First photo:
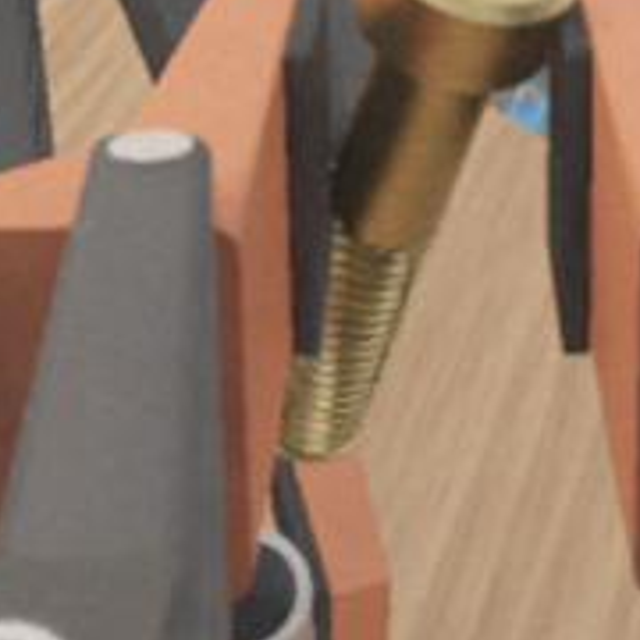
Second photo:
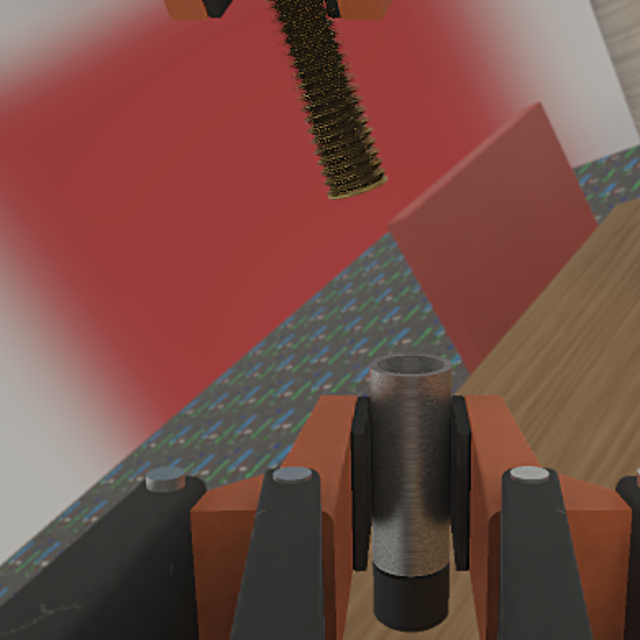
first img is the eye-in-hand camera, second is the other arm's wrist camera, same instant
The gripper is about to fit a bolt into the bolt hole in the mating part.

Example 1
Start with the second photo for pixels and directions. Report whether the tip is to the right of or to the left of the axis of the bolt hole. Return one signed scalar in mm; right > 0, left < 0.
-8.1
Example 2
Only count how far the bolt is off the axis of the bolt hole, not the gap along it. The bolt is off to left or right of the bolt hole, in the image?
Left
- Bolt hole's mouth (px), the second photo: (410, 364)
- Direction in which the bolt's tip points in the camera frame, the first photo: [-0.26, 0.74, 0.62]
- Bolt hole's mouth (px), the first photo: (241, 592)
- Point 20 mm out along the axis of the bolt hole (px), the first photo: (229, 506)
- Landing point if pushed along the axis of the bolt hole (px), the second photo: (362, 367)
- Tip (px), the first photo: (304, 420)
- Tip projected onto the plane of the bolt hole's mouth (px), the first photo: (314, 551)
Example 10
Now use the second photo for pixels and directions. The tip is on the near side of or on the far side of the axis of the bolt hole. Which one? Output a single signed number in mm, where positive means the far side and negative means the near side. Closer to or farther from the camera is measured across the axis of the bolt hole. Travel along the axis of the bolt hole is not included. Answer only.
-1.7
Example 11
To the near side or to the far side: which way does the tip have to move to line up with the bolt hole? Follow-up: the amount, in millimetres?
1.7 mm to the far side
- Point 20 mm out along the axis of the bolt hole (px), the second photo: (410, 244)
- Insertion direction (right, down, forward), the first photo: [-0.02, 0.64, 0.77]
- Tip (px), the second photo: (358, 189)
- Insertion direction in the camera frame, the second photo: [0.00, 0.95, 0.31]
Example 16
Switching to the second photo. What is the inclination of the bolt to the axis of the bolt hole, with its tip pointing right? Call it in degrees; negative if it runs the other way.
17
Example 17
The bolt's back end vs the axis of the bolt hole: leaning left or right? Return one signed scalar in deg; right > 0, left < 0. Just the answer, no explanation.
-17
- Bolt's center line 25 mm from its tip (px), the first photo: (371, 238)
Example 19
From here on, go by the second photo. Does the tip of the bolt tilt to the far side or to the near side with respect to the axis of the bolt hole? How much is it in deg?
5 degrees to the far side
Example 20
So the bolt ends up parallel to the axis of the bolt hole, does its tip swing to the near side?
Yes
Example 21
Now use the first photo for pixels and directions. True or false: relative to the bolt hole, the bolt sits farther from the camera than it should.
True
